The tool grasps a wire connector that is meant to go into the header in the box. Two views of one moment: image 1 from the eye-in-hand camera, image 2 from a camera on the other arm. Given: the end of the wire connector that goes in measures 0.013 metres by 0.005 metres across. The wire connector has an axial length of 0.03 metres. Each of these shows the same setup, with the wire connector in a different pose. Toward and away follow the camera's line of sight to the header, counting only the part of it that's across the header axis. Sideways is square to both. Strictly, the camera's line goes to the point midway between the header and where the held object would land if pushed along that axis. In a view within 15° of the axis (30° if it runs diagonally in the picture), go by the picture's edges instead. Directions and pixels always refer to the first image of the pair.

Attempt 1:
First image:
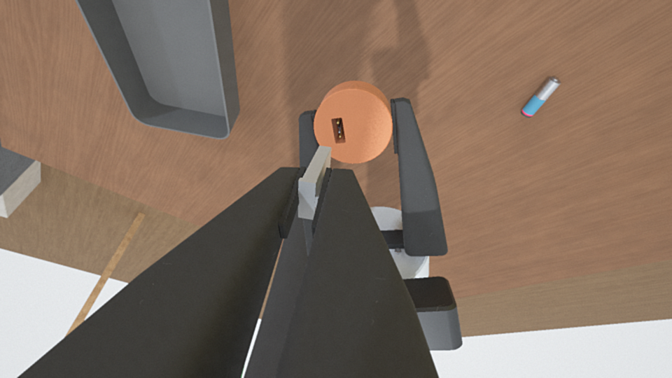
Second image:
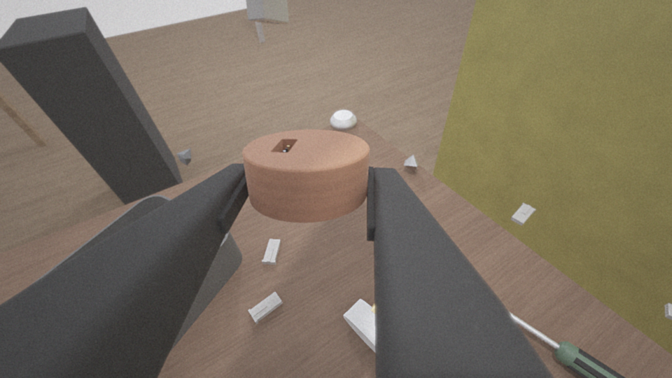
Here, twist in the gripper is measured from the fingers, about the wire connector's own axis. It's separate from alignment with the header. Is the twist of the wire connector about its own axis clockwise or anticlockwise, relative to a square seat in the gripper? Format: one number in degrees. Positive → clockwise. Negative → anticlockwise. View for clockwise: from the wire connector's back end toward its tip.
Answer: 6

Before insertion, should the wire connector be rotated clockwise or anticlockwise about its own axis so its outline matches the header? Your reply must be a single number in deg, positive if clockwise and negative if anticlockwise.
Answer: -14

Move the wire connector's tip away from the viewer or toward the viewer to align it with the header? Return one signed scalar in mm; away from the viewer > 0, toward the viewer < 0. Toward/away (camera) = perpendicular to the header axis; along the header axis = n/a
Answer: 0

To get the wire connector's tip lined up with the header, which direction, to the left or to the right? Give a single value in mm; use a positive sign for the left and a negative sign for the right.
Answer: -2

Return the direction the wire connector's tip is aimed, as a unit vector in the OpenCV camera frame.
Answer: [0.17, -0.53, 0.83]

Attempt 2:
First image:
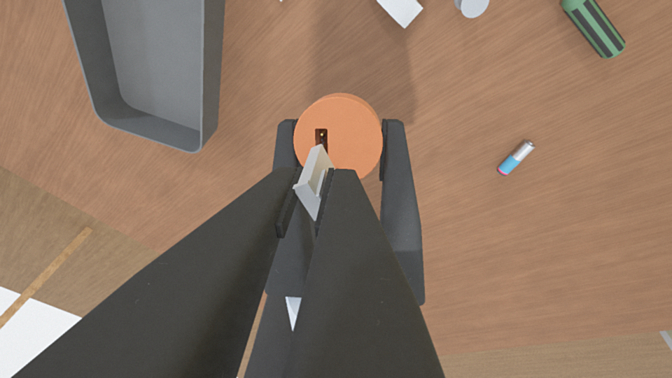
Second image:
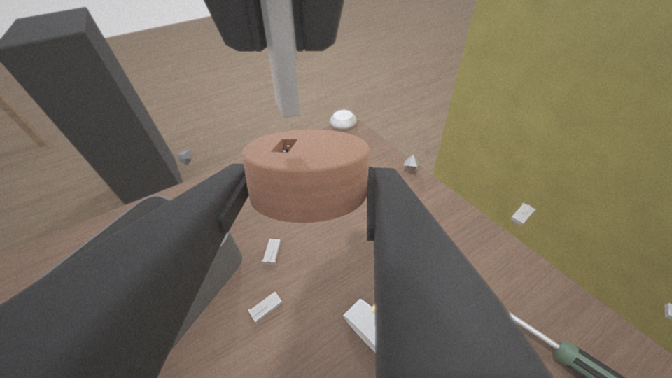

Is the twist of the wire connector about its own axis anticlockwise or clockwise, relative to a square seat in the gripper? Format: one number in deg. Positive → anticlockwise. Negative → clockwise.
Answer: 25

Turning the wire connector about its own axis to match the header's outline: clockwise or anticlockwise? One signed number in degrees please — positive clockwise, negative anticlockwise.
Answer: 25

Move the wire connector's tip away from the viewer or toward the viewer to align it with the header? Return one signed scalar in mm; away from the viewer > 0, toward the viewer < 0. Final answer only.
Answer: -1

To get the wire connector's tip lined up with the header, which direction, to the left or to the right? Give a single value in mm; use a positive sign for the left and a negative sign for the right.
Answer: 4

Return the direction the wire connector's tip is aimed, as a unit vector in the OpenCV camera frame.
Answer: [0.11, -0.57, 0.81]

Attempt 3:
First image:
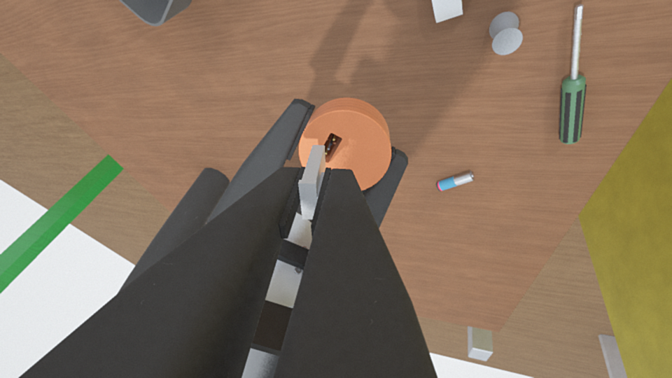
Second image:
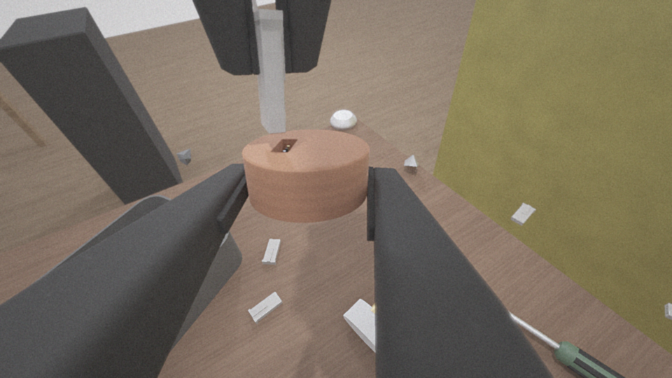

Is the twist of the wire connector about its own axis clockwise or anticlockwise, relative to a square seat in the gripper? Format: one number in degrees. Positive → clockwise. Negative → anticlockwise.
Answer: 0

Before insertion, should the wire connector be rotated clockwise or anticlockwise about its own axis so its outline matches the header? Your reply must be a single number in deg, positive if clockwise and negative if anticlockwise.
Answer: 29

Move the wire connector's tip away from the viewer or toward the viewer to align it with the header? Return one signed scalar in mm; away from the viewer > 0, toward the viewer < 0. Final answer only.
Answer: -3

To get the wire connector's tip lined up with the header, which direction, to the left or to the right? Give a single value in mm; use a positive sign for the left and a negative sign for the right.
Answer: -3

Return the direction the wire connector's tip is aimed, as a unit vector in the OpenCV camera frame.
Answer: [0.07, -0.56, 0.82]
